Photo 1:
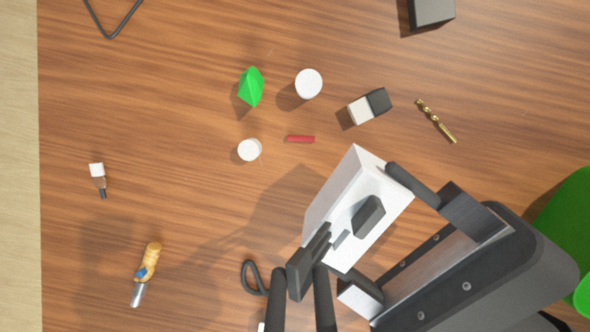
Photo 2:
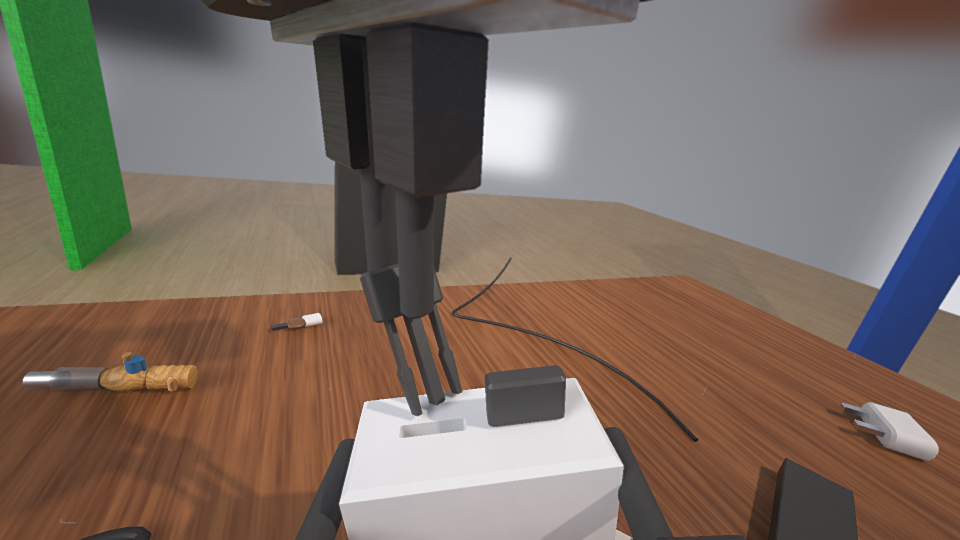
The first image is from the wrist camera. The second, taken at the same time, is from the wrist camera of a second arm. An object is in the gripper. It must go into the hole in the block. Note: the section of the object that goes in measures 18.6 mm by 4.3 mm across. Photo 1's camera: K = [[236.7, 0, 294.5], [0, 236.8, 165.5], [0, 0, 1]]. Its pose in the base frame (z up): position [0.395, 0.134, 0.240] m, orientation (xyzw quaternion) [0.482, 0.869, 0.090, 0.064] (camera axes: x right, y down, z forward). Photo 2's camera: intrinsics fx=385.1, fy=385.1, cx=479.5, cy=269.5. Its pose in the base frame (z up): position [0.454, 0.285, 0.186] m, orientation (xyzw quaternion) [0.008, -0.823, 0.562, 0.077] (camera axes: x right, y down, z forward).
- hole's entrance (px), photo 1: (339, 240)
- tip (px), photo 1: (328, 233)
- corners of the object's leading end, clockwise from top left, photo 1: (325, 220), (331, 222), (332, 245), (326, 243)
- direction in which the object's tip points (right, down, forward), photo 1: [0.51, -0.33, 0.80]
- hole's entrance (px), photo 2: (433, 427)
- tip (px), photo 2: (437, 402)
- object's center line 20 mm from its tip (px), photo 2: (419, 341)
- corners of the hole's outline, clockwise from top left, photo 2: (400, 425), (465, 417), (466, 430), (398, 438)
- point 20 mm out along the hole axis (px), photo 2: (426, 370)
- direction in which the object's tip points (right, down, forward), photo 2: [0.28, 0.96, 0.04]
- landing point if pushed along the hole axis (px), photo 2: (438, 405)
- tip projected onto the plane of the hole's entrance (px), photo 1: (328, 231)

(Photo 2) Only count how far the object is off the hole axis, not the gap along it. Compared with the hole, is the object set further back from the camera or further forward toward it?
Further back

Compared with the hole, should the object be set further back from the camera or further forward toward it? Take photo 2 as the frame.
Further forward

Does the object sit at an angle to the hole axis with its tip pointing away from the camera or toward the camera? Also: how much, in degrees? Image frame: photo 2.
21° toward

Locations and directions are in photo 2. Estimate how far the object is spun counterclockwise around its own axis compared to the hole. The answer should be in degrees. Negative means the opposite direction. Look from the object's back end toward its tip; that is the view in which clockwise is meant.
34

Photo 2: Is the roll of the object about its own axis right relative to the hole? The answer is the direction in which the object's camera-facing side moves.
yes

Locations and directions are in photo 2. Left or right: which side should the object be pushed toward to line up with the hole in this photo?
left

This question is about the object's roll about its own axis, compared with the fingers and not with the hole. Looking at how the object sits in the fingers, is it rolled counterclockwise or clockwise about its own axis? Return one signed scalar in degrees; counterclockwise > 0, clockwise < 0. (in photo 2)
0

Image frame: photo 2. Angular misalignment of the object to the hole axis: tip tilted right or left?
right

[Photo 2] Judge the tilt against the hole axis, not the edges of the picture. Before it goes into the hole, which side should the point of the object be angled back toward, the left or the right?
It should be angled back toward the left.

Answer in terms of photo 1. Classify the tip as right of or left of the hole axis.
left

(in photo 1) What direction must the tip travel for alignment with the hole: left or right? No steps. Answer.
right
